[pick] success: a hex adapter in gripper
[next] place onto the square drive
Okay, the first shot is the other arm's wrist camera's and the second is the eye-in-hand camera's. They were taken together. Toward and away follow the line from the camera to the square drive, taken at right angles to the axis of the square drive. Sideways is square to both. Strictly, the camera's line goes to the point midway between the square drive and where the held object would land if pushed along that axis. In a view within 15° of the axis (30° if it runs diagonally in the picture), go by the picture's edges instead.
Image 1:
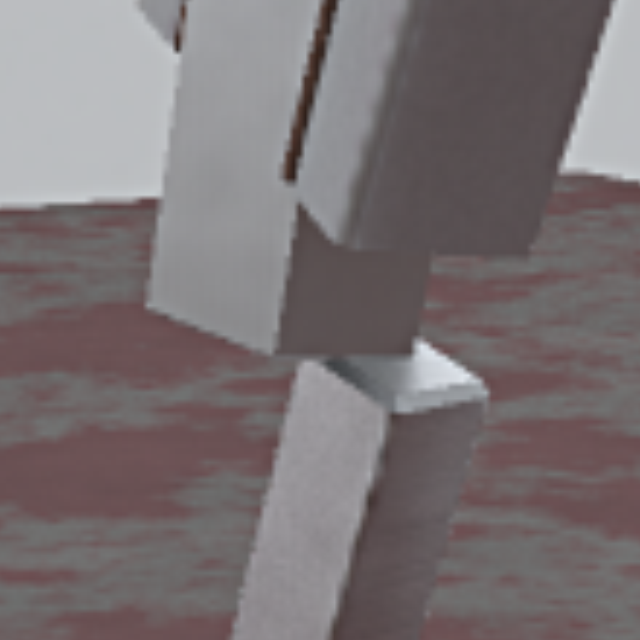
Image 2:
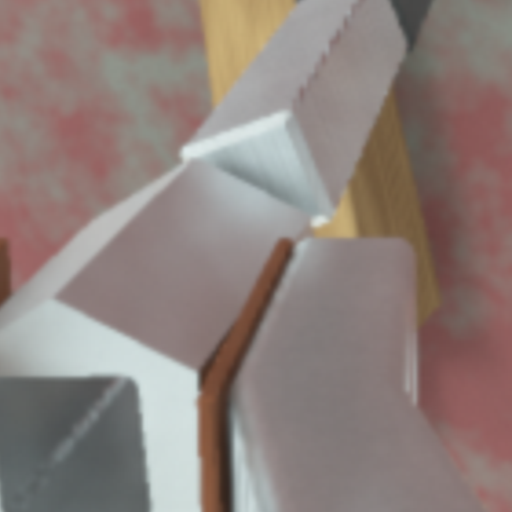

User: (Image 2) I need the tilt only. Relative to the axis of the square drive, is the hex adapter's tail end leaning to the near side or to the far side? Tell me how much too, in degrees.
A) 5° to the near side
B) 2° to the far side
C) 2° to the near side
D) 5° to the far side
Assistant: D
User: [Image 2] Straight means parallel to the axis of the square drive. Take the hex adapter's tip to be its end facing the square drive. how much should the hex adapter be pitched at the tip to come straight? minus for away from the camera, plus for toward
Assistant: -5°
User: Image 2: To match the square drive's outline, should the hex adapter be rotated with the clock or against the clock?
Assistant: against
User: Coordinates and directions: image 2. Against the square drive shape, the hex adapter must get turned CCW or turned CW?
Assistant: CCW
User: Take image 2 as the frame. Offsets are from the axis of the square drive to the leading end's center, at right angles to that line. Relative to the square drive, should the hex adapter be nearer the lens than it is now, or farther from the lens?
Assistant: Nearer
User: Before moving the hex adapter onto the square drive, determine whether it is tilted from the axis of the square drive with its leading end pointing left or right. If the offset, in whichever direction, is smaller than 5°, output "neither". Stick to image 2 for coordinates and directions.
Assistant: neither
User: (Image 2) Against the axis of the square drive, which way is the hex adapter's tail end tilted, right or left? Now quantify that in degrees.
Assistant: 4° left
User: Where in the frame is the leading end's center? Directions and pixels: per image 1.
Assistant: (287, 310)
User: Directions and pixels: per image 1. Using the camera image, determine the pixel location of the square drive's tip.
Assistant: (399, 360)
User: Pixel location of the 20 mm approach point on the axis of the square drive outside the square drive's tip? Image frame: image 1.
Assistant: (475, 77)
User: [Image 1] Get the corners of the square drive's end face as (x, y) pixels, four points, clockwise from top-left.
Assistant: (316, 340), (401, 326), (481, 380), (397, 396)
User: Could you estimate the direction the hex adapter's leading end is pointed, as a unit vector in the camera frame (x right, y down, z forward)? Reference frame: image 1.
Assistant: [-0.18, 0.89, 0.42]
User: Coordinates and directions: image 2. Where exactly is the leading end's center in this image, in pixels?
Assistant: (208, 279)
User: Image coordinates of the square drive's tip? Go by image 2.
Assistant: (256, 187)
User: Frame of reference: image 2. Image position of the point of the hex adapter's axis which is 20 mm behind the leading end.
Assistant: (128, 377)
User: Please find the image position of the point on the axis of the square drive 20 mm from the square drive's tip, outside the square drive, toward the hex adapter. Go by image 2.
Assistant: (211, 262)
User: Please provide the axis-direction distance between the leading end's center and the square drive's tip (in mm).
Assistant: 1.4
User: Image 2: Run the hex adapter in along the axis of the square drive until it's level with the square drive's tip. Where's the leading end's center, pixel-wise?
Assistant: (211, 274)
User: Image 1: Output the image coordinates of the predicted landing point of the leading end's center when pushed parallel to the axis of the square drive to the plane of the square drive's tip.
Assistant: (282, 330)
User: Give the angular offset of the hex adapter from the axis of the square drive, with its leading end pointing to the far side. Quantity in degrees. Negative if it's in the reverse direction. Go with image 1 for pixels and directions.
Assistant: -4
